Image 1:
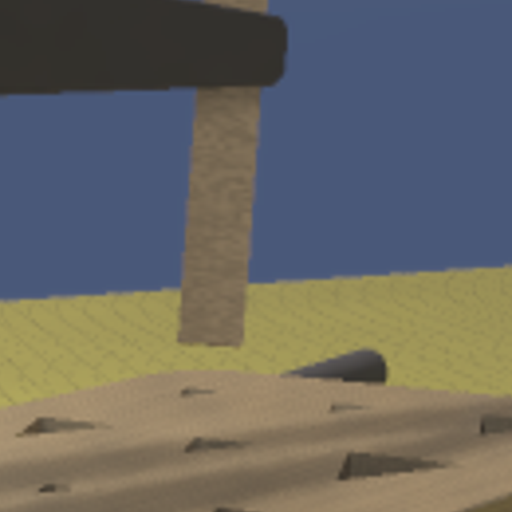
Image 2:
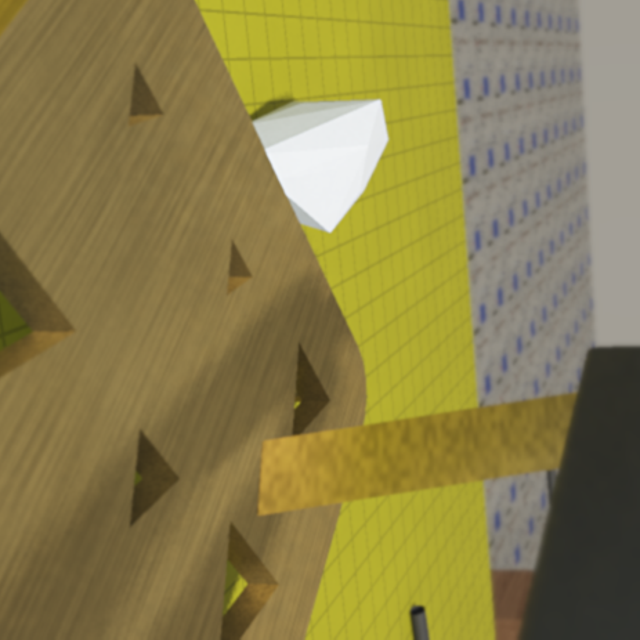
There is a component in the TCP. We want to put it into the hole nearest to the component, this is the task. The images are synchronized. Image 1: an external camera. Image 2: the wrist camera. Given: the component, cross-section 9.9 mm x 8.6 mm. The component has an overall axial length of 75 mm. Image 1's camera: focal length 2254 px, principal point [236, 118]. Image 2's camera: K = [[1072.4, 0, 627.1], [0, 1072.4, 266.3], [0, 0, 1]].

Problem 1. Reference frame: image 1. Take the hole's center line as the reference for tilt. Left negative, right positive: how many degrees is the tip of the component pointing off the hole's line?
-6°
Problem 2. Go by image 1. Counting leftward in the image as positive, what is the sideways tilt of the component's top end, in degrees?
-6°
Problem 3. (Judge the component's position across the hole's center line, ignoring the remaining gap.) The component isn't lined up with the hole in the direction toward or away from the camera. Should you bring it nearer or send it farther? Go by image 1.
Farther
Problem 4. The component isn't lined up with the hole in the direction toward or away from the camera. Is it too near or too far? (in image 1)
Too near
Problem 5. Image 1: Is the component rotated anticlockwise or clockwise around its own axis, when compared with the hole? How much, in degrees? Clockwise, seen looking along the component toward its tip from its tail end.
Clockwise, 21°
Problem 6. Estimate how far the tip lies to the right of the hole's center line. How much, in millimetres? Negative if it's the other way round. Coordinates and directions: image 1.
0
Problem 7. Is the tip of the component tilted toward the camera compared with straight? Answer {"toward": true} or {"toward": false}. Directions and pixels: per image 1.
{"toward": true}
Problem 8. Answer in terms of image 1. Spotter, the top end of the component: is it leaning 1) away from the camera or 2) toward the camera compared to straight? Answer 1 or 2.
1
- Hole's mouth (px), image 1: [211, 444]
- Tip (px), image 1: [209, 345]
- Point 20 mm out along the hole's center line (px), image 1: [206, 315]
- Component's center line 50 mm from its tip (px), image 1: [233, 22]
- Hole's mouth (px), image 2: [150, 477]
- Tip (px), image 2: [267, 486]
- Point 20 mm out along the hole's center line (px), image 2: [300, 478]
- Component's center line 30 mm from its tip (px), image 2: [502, 449]
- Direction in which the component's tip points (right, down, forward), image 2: [-0.99, 0.16, 0.01]
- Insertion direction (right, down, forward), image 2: [-0.99, 0.02, 0.12]
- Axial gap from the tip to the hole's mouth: 15 mm
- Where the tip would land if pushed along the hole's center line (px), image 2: [152, 485]
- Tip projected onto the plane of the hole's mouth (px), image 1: [213, 446]
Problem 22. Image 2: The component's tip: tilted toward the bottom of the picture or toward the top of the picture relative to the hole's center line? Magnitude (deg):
Down, 9°
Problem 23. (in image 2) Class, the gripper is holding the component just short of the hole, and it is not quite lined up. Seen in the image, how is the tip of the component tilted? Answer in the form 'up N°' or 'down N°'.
down 9°
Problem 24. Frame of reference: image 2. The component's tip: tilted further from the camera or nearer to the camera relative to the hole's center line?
Nearer
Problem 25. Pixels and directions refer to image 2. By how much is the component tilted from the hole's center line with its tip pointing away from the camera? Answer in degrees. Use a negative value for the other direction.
-5
